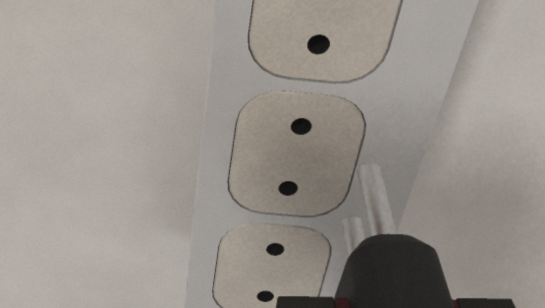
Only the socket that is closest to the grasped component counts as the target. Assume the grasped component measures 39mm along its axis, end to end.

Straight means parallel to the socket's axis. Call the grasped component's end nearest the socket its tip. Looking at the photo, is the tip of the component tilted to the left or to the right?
To the right.
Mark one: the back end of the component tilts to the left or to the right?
left
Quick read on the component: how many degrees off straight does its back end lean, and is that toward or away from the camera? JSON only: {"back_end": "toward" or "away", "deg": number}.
{"back_end": "away", "deg": 13.3}
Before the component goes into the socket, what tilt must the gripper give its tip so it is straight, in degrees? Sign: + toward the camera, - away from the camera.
-13.3°
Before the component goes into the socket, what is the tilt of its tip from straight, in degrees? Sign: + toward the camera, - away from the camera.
+13.3°
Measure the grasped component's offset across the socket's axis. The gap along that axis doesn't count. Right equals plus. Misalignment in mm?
12.0 mm
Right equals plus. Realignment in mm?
-12.0 mm
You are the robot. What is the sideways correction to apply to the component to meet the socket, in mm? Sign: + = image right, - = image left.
-12.0 mm
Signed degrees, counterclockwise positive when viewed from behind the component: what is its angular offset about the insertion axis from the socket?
+5.4
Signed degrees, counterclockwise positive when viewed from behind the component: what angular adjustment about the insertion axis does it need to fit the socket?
-5.4
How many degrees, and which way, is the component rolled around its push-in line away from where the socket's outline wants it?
5.4° counterclockwise.
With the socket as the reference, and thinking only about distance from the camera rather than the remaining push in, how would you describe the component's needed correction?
Further from the camera
